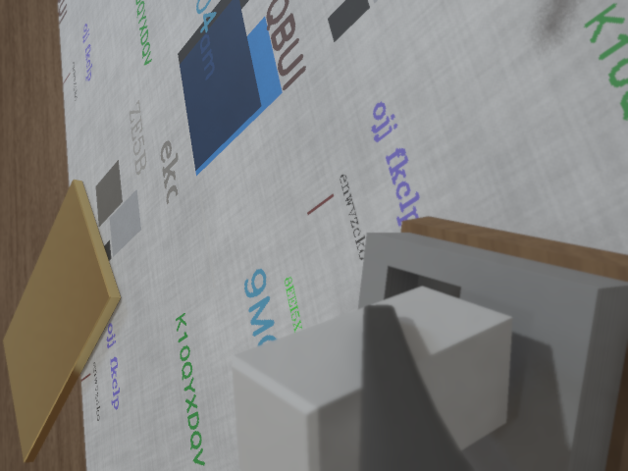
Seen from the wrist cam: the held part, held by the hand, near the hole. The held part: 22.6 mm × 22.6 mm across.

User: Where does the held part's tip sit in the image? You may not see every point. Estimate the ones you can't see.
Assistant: (466,349)
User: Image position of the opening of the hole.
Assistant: (416,322)
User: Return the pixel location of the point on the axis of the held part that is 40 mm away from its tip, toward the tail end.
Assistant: (316,421)
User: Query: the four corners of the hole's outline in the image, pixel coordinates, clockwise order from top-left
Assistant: (387,265), (461,286), (447,385), (377,354)
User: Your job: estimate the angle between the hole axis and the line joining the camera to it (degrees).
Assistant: 42.6°
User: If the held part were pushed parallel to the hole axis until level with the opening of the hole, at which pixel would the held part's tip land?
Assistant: (486,346)
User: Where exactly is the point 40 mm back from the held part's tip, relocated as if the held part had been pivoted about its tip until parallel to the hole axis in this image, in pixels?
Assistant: (317,377)
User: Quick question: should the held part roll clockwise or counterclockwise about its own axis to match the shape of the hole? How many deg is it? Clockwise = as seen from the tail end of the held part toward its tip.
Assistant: Counterclockwise, 1.9°
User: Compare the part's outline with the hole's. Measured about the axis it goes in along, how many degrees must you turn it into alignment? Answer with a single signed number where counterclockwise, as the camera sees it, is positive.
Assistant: +1.9 degrees
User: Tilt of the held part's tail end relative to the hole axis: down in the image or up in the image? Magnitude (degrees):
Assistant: Down, 10.7°
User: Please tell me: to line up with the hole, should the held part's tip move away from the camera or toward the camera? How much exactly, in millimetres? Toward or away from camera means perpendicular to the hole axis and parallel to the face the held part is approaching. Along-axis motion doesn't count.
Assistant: Away, 18.8 mm
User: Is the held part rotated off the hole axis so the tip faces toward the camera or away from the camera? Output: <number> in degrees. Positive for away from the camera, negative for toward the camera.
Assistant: -4.1
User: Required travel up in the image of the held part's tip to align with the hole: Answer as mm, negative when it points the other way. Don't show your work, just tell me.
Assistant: 7.5
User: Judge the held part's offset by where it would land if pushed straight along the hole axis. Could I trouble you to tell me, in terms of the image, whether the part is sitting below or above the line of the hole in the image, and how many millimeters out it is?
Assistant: Below, 7.5 mm
